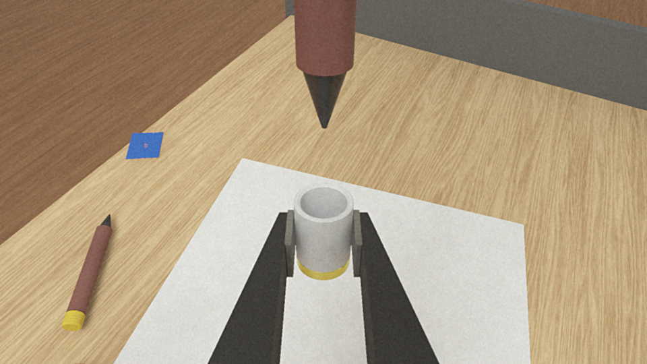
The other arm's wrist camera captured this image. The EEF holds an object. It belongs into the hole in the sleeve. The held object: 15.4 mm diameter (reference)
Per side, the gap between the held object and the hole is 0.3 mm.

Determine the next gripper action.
It's lined up and straight, so guide it straight in.
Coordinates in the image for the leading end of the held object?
(324, 127)
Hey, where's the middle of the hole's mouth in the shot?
(323, 200)
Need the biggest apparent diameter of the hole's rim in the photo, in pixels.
47
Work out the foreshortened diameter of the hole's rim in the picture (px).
31
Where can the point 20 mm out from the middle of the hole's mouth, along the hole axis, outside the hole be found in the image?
(324, 151)
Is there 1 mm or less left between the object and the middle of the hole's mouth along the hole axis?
No
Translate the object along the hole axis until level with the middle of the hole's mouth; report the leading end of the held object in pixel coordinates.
(323, 200)
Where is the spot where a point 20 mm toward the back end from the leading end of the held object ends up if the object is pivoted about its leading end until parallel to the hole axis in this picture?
(324, 62)
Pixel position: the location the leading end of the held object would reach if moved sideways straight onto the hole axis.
(324, 127)
